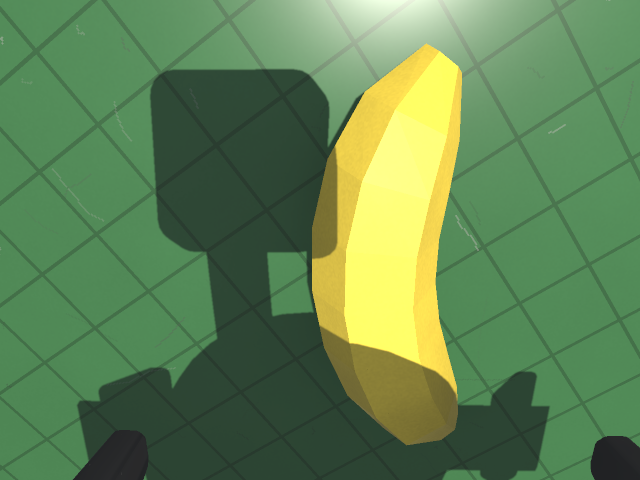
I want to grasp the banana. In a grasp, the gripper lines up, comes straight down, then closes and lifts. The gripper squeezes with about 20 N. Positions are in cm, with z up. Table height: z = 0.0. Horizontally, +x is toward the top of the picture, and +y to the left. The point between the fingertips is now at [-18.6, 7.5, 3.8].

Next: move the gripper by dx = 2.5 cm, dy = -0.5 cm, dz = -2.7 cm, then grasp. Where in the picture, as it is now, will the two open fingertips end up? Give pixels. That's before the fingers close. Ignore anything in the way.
[190, 290] and [578, 293]

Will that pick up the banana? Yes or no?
Yes
